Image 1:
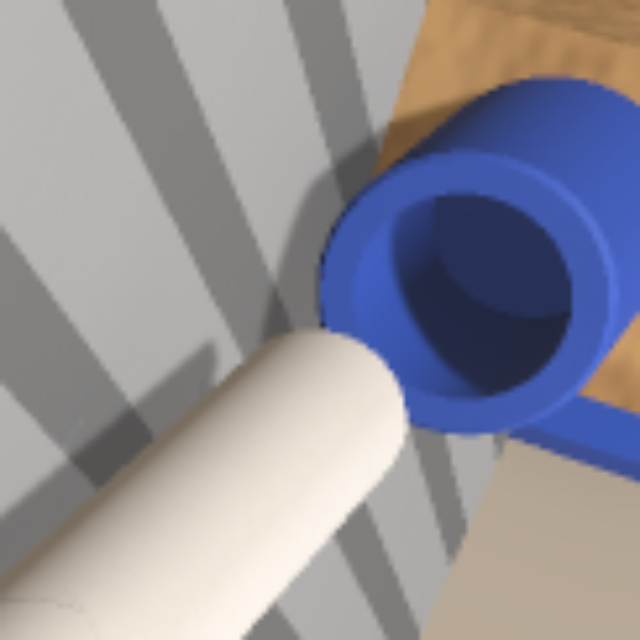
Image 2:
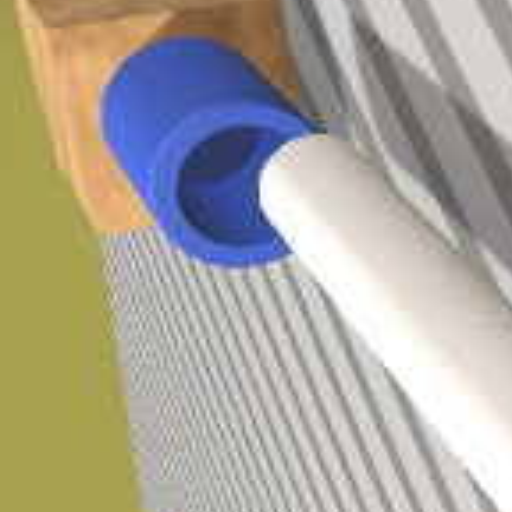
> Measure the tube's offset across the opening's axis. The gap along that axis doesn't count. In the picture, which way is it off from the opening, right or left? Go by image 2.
right
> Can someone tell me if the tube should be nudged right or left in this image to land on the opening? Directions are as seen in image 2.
It should be nudged left.
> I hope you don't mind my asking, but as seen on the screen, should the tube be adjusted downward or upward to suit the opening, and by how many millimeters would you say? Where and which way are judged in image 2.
Downward, 4.3 mm
